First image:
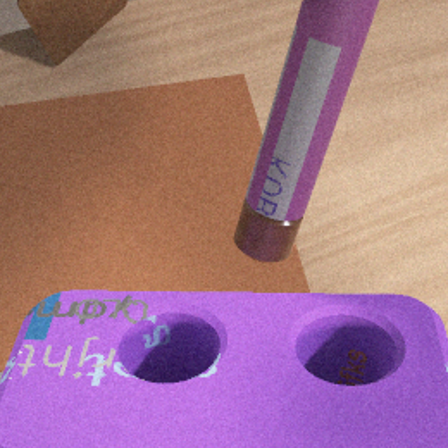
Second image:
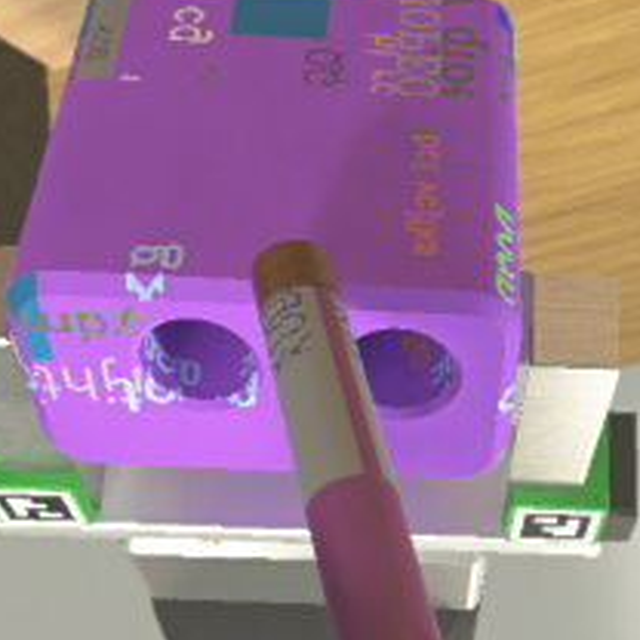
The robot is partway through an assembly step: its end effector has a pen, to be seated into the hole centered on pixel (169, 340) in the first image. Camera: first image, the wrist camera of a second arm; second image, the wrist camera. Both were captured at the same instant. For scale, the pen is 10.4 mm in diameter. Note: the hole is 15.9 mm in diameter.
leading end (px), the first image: (261, 248)
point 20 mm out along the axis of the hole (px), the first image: (159, 235)
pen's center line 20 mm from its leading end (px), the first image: (293, 148)
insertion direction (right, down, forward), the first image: [-0.01, 0.79, 0.62]
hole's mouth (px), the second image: (196, 366)
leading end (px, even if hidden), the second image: (290, 267)
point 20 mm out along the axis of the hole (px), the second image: (178, 479)
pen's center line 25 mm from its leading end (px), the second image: (328, 412)
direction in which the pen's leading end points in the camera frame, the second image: [-0.25, -0.79, 0.56]
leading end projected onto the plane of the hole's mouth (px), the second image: (292, 253)
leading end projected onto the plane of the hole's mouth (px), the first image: (261, 260)
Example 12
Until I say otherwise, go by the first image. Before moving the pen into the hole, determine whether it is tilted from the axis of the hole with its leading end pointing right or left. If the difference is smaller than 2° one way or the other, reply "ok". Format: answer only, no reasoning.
left
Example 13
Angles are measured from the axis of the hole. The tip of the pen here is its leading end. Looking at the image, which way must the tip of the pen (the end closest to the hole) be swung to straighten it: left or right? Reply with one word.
right
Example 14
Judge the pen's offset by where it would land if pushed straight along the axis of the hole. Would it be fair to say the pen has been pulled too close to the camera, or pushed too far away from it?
pushed
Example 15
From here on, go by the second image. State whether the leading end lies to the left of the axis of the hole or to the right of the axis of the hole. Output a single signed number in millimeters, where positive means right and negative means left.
10.2
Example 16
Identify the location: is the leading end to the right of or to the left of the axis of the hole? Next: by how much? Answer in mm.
10.2 mm right
